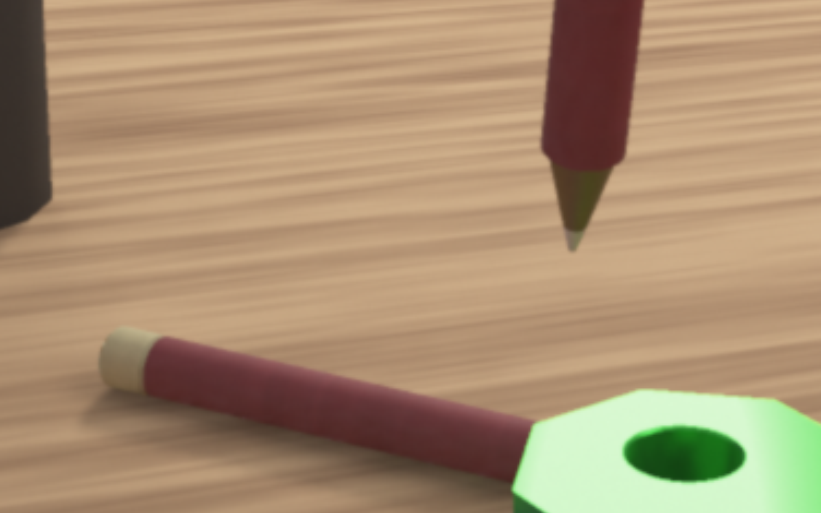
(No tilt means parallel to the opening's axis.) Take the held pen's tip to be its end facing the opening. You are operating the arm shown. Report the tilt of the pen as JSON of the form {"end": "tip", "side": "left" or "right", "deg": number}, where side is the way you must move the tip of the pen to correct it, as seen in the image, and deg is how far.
{"end": "tip", "side": "right", "deg": 4.0}

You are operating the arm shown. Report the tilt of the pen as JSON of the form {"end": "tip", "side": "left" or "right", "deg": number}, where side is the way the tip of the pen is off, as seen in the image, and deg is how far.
{"end": "tip", "side": "left", "deg": 4.0}

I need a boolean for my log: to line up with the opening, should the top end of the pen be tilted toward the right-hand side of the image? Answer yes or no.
no

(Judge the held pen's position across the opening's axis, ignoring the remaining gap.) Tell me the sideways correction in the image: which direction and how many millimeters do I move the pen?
Right, 15.6 mm

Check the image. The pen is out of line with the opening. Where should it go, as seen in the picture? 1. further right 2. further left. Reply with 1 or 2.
1

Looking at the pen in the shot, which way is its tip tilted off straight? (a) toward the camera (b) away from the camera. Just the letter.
b

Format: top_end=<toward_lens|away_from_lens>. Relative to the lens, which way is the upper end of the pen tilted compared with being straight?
top_end=toward_lens

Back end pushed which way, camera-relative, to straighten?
Away from the camera.
